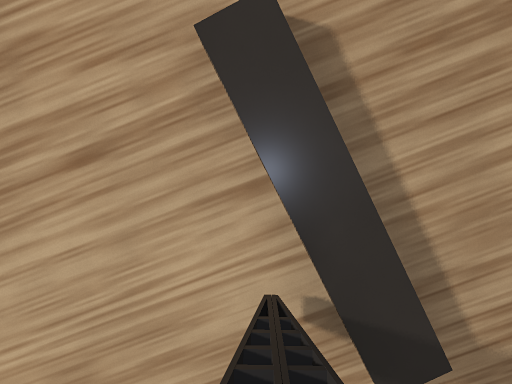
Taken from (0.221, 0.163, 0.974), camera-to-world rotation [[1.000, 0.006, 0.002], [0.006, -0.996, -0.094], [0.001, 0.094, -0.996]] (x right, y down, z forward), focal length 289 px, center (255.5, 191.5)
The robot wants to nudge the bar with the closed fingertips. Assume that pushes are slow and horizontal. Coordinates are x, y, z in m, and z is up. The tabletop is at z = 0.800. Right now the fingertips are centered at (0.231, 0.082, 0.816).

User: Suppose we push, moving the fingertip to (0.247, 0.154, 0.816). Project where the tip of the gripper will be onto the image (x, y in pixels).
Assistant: (301, 182)

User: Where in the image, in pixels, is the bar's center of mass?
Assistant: (325, 204)

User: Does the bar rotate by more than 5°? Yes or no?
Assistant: Yes
